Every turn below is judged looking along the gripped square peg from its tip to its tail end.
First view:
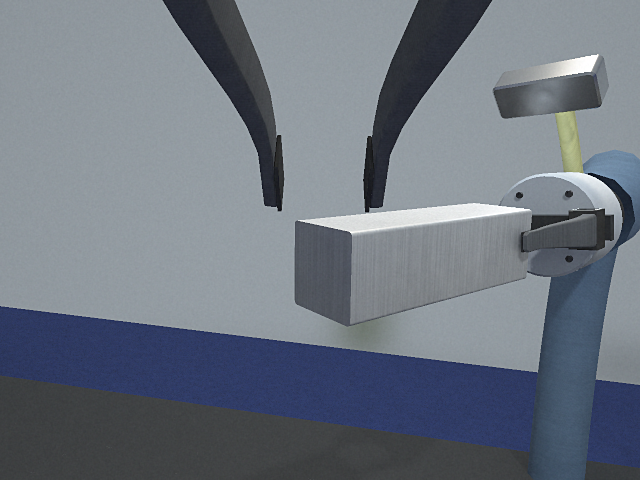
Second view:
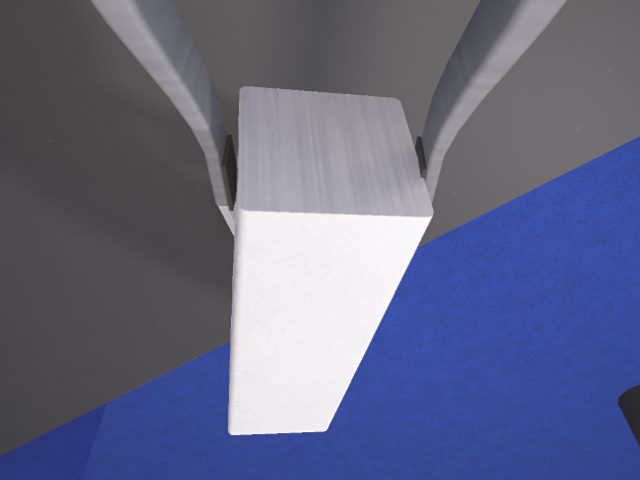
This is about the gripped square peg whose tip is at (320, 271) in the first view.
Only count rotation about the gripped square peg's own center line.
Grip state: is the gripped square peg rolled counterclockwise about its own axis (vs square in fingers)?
No
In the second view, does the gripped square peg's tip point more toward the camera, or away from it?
Away
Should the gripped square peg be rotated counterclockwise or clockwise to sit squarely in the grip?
Counterclockwise
